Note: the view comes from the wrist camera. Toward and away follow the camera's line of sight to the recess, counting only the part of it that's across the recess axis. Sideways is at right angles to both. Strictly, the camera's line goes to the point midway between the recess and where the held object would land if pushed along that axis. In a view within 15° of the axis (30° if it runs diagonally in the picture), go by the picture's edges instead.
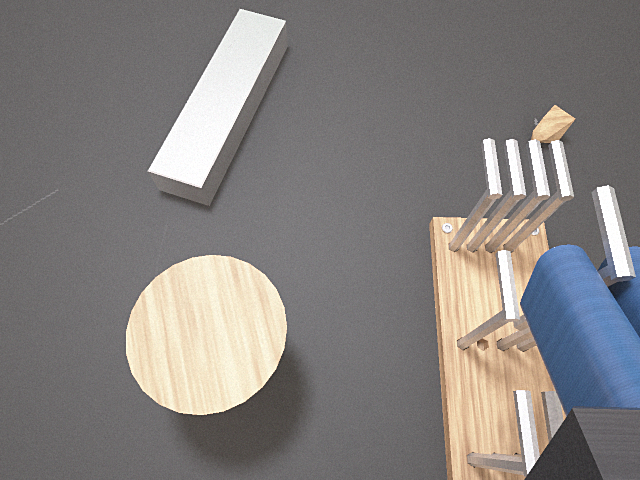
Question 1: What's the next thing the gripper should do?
It's lined up and straight, so guide it straight in.
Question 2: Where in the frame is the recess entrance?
(482, 344)
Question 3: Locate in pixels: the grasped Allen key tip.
(519, 324)
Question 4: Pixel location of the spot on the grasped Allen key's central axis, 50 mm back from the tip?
(610, 274)
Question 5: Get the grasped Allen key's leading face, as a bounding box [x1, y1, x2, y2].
[512, 317, 525, 330]
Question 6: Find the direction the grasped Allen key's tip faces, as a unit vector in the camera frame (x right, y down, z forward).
[-0.01, 0.39, 0.92]
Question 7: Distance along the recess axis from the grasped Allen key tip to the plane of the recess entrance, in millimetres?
35.2 mm
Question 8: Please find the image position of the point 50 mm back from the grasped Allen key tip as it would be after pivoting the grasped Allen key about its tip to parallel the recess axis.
(610, 273)
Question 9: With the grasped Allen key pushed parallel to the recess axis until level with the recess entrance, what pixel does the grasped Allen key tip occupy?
(482, 344)
